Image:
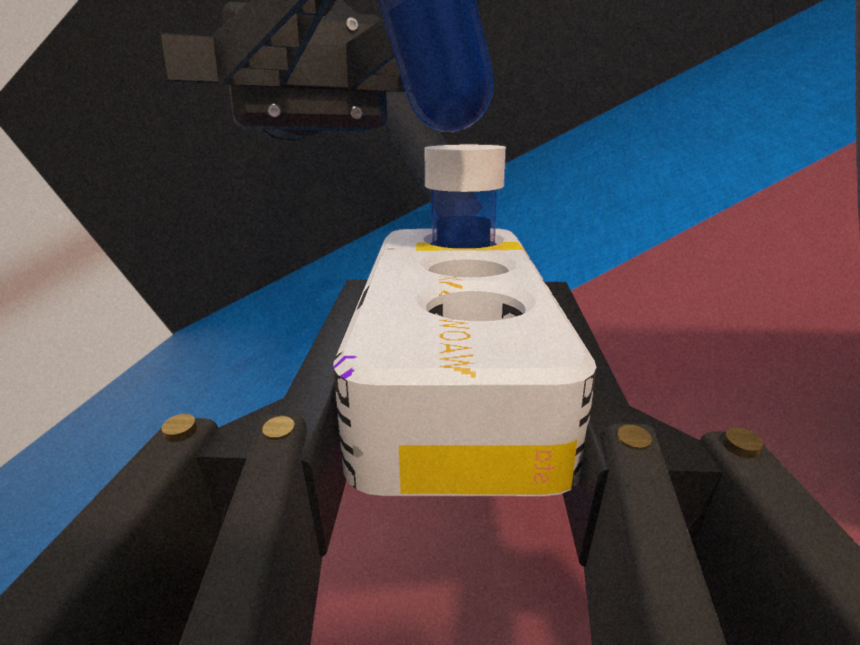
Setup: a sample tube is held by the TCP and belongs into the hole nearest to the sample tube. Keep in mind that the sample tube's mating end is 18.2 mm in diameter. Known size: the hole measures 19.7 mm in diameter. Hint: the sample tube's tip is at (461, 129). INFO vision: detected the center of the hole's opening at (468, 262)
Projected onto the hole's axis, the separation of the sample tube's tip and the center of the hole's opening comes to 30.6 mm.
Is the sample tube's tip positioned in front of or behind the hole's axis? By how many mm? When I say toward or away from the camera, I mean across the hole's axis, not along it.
3.1 mm in front

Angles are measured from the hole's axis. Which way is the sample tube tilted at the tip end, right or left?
Right

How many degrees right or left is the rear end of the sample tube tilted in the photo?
17° left.

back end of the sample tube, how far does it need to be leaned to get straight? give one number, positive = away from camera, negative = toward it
+3°

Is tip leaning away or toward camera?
away

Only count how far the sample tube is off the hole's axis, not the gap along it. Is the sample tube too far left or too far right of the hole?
left

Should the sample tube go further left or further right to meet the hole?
right

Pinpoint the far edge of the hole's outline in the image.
(468, 252)

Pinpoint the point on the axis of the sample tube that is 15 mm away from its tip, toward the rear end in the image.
(441, 53)

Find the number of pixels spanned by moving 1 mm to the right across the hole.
4.1

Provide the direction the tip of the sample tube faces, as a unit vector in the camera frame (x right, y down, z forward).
[0.30, 0.86, 0.40]

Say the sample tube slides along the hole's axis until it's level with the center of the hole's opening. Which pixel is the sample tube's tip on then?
(459, 266)
